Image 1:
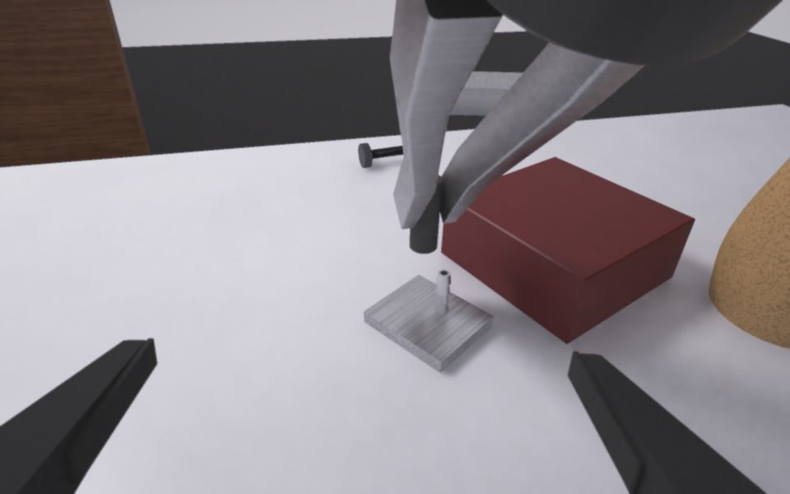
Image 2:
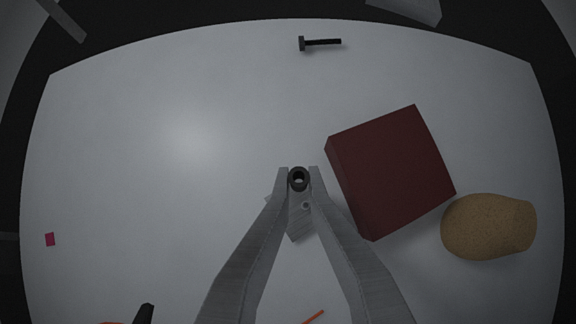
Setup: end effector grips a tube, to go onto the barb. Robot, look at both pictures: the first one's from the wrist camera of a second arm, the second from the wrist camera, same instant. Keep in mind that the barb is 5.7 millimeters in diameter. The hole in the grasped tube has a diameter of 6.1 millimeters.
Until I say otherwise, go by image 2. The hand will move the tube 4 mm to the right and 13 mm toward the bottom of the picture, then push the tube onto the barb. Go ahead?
Yes. It's already straight, so go ahead.
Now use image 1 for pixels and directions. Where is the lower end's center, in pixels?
(423, 246)
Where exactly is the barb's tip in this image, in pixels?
(444, 272)
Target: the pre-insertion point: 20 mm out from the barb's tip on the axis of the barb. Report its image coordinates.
(448, 225)
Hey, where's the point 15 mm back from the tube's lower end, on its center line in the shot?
(425, 211)
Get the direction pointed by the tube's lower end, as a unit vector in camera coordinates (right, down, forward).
[-0.02, 0.83, 0.56]
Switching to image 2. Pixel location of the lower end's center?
(298, 183)
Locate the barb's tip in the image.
(305, 205)
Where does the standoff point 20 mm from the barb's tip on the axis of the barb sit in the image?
(306, 203)
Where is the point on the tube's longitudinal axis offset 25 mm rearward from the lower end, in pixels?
(298, 177)
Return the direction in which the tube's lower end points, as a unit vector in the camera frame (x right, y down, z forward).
[0.03, 0.24, 0.97]
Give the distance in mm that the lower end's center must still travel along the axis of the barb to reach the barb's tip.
4 mm
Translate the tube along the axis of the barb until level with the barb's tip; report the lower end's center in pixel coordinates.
(298, 184)
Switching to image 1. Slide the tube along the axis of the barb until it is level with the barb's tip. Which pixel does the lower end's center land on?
(422, 254)
